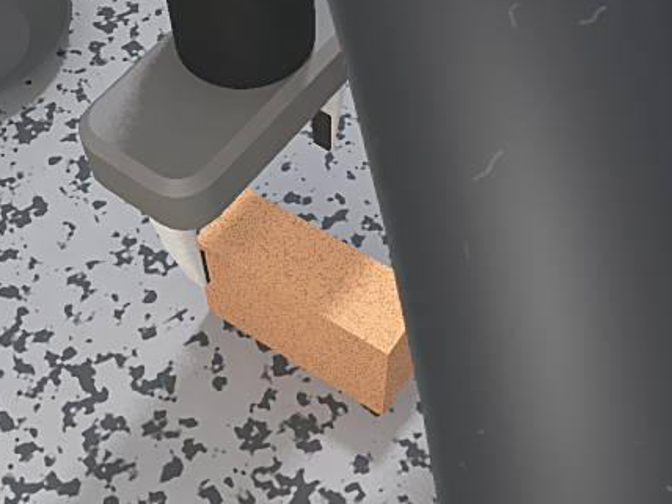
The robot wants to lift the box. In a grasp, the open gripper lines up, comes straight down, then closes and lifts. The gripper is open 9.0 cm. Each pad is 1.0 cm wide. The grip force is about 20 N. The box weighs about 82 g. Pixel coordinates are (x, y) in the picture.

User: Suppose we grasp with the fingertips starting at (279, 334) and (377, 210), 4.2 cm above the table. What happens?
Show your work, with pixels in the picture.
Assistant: Way in: clear.
The fingers overlap it by 3.1 cm from their tips.
Width at the pads: 3.9 cm
Once gripped, the pads press on it head-on.
Weight: about 82 g
Center of mass: (312, 301), 0.2 cm horizontally from the middle of where it's gripped
The pads can hold that.
Answer: It's held firmly, and lifts cleanly.
